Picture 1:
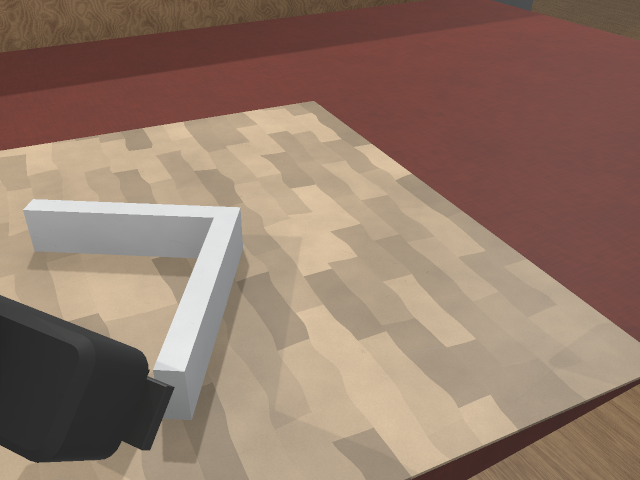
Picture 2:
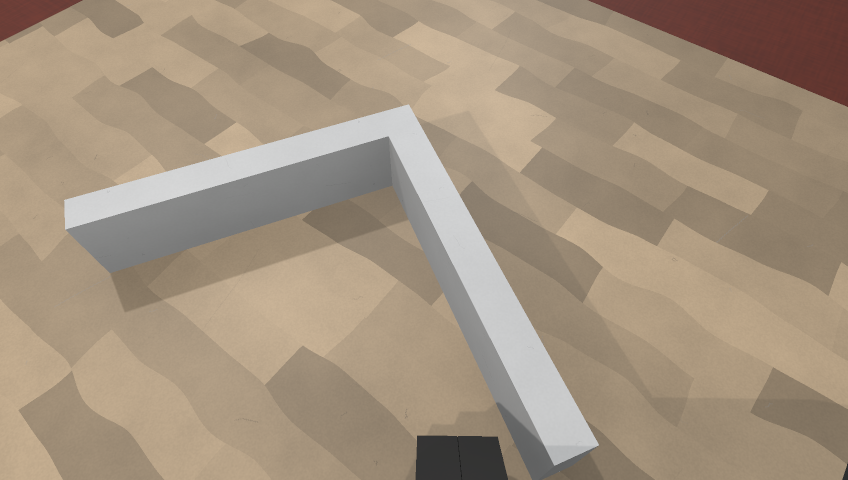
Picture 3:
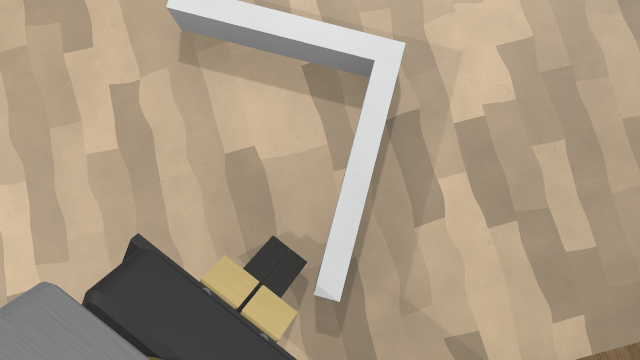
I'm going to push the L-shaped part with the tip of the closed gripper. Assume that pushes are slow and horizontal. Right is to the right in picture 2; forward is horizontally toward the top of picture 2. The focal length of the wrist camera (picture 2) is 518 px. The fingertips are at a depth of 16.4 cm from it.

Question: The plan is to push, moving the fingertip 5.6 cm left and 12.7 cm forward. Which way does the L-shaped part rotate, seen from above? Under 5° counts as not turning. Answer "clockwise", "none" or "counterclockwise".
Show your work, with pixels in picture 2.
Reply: The push goes from (456, 457) to (321, 156).
In picture 2, it goes mostly up.
The center of mass is at (359, 232). Projected to the push's height, it's at (360, 240).
The push's line passes through the center of mass.
Pushing up, through the center of mass, slides it with almost no turn.
Answer: none

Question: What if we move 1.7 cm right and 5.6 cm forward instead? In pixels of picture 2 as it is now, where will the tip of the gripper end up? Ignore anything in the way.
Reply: (495, 297)

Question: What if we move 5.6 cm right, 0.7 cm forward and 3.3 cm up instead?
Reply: (669, 404)
